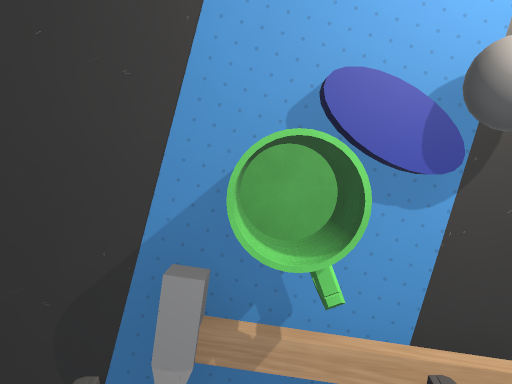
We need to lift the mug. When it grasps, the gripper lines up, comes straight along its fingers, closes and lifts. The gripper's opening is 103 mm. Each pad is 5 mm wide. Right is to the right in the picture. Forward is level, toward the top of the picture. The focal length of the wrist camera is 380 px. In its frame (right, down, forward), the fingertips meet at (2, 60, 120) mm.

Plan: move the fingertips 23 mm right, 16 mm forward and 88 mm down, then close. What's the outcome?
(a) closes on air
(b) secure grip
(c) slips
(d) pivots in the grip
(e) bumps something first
c

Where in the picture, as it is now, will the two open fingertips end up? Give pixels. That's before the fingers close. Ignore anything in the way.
(208, 263) and (398, 261)

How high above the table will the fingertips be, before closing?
70 mm
